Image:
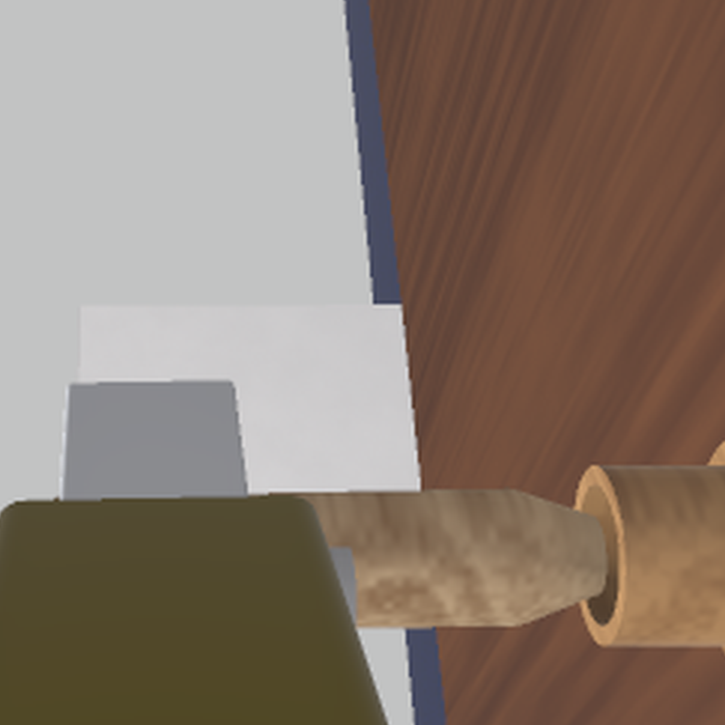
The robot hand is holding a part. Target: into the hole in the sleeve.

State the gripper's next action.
It's lined up and straight, so guide it straight in.
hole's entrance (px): (597, 554)
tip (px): (595, 555)
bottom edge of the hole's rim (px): (601, 626)
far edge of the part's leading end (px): (584, 555)
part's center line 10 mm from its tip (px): (467, 557)
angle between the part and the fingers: 90 degrees
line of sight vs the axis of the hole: 74 degrees
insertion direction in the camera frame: [1.00, -0.01, 0.00]
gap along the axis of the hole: 0.0002 m
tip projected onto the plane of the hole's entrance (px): (598, 555)
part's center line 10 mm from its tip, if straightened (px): (467, 555)
